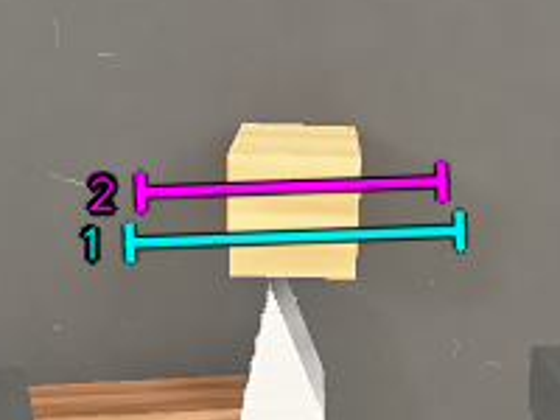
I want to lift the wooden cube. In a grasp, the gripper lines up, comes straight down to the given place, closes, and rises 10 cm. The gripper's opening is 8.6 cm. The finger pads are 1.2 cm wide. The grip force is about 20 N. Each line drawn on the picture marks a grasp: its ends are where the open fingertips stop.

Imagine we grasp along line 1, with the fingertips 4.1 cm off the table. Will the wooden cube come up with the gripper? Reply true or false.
false
